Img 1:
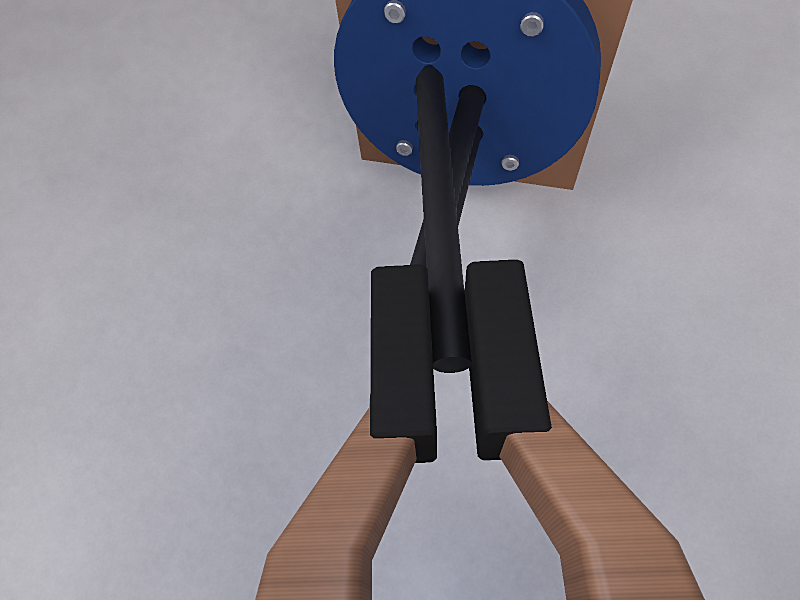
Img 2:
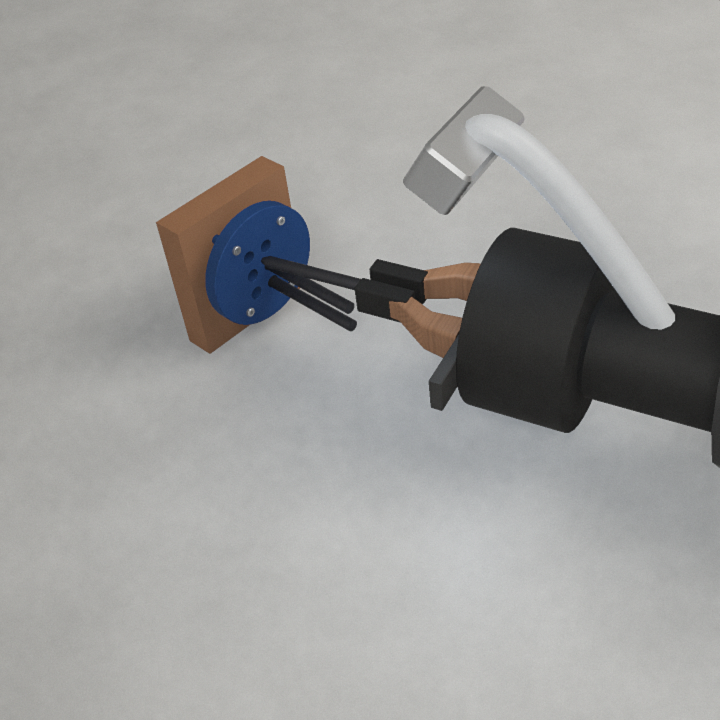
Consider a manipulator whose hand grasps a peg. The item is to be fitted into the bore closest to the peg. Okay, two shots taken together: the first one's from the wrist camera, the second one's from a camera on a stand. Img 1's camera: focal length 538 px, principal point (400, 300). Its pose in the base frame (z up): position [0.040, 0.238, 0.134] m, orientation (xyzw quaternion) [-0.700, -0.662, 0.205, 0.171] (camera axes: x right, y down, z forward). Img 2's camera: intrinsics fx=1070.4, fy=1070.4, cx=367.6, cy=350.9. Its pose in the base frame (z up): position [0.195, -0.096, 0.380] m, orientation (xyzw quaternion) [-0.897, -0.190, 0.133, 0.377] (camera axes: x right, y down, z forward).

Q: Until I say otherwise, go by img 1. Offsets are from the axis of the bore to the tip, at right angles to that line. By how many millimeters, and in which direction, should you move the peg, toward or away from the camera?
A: 1.2 mm away from the camera
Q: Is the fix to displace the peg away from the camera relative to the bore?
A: Yes
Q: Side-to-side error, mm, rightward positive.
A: 2.0 mm
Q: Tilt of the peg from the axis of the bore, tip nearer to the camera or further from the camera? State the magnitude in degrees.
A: further, 5°
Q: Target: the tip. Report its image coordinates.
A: (428, 70)
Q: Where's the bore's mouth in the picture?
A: (426, 50)
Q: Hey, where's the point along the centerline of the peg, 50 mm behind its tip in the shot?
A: (442, 248)
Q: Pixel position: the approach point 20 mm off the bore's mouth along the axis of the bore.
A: (405, 107)
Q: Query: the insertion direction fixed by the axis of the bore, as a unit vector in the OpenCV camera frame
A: [0.25, -0.84, 0.48]
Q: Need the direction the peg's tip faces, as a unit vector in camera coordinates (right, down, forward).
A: [-0.02, -0.86, 0.52]
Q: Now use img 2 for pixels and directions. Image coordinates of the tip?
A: (262, 260)
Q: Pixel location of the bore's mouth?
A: (249, 257)
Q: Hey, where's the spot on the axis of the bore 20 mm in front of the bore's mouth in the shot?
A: (276, 272)
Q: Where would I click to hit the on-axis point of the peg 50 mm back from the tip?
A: (350, 282)
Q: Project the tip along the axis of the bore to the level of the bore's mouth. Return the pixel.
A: (252, 254)
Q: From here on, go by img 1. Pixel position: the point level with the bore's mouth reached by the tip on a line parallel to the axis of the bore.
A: (435, 49)
